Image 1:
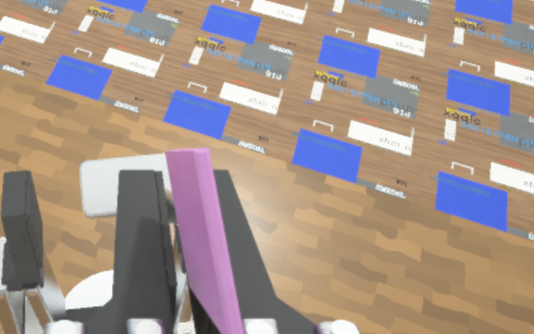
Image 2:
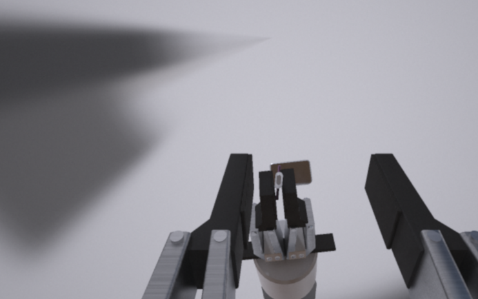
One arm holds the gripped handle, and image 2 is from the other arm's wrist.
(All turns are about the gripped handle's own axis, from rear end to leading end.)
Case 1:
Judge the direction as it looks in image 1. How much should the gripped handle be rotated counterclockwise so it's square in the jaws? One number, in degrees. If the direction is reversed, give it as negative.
-10
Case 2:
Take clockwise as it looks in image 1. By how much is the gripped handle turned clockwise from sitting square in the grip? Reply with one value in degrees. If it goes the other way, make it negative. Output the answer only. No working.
-10
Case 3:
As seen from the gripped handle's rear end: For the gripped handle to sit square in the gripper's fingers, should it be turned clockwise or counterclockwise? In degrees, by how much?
10° clockwise
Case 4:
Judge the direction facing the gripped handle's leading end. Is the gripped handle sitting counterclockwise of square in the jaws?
No
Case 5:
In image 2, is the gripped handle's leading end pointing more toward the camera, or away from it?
Toward
